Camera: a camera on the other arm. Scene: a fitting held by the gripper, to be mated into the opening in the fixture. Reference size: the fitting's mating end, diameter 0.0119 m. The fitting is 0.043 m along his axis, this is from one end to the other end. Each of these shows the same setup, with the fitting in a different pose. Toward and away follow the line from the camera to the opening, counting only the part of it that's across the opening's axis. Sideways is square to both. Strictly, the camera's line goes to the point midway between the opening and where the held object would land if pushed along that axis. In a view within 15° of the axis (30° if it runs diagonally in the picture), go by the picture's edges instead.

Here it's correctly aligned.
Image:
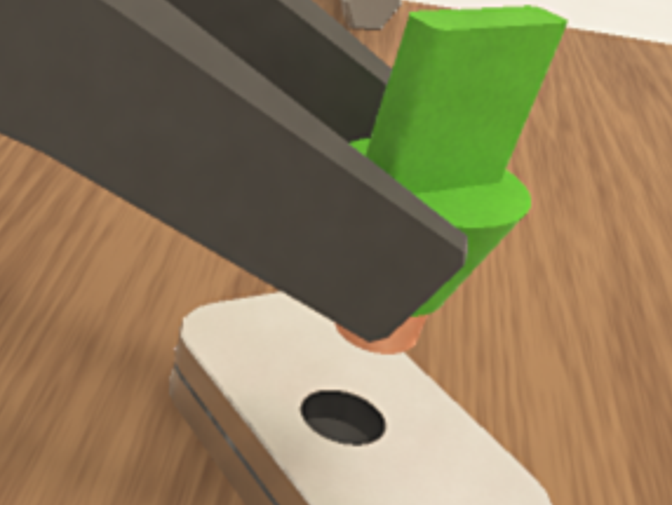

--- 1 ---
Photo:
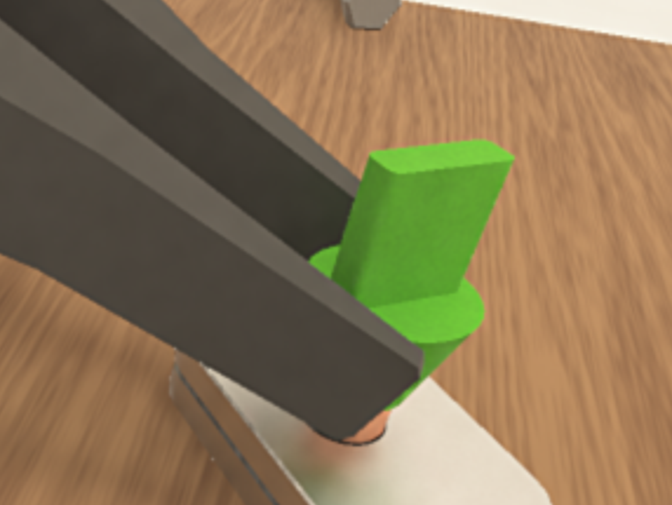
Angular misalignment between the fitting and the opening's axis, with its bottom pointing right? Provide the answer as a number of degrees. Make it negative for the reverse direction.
0

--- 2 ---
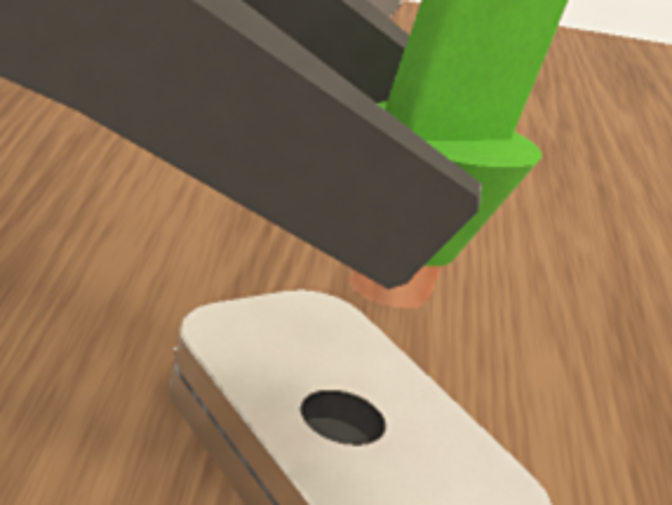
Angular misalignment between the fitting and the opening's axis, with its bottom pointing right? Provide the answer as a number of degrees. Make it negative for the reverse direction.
0

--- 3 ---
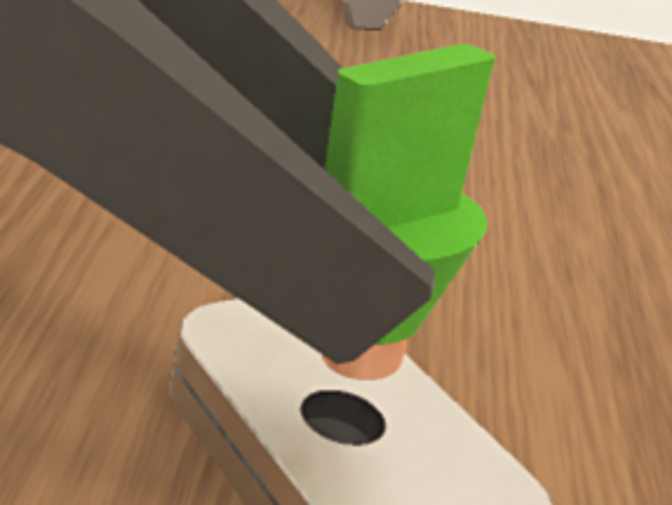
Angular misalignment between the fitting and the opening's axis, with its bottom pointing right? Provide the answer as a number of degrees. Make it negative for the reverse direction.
7
